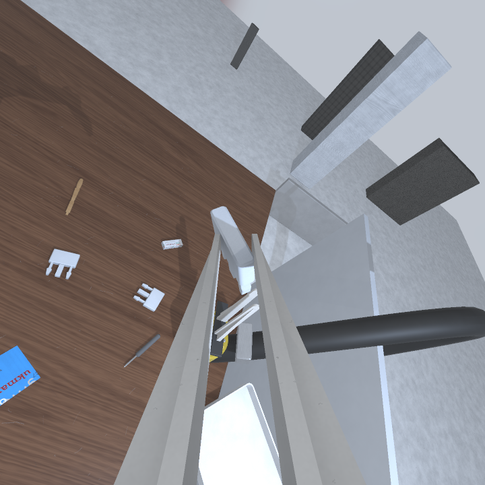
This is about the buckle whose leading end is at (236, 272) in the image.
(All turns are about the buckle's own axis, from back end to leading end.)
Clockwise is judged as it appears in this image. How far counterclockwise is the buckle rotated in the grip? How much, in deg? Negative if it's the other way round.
23

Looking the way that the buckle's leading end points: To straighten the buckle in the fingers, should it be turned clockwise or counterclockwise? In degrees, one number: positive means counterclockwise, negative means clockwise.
-23

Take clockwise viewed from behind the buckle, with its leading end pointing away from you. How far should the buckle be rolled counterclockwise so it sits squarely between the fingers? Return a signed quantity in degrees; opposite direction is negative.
-23
